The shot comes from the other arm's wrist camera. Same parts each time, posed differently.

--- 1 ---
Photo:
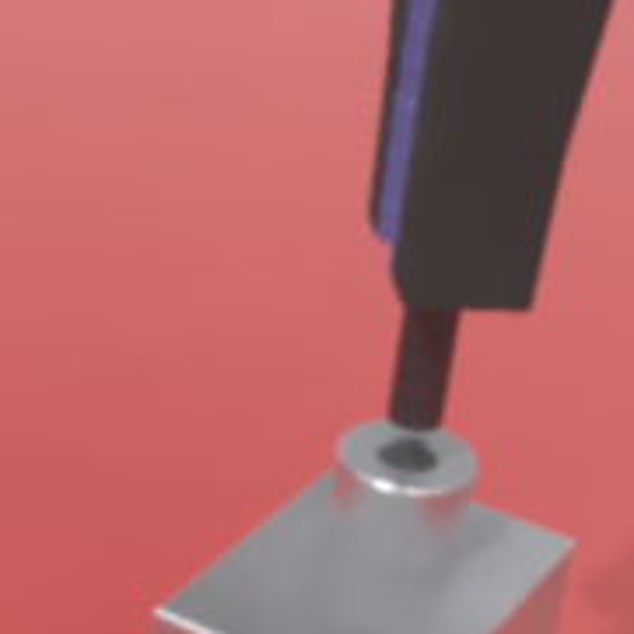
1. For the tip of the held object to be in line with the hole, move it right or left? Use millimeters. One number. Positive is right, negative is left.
0.0

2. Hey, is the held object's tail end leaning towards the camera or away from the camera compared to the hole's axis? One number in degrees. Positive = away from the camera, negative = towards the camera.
0.0

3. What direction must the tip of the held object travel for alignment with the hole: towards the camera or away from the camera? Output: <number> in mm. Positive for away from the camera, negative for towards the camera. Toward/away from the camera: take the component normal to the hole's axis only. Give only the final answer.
0.0
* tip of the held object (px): [414, 417]

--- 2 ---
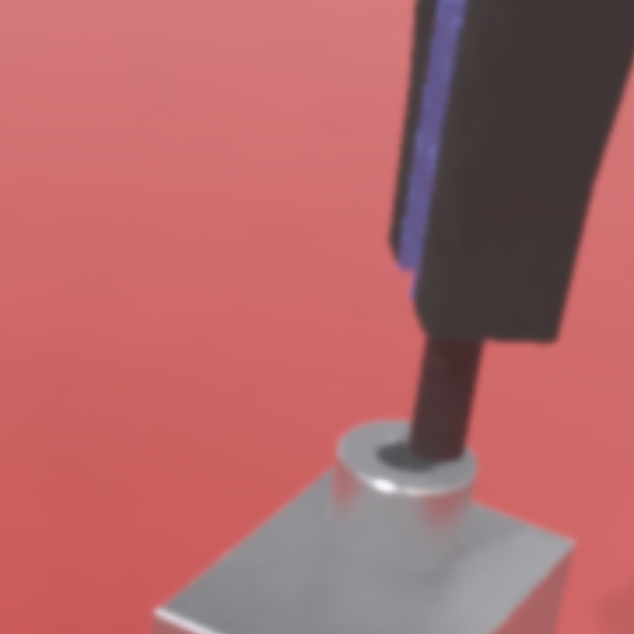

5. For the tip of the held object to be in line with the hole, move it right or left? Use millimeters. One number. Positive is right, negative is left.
-3.4

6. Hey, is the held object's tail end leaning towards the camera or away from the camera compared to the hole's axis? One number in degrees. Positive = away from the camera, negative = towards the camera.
0.0

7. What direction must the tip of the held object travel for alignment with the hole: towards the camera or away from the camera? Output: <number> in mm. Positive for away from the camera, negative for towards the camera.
5.8
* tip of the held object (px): [435, 448]
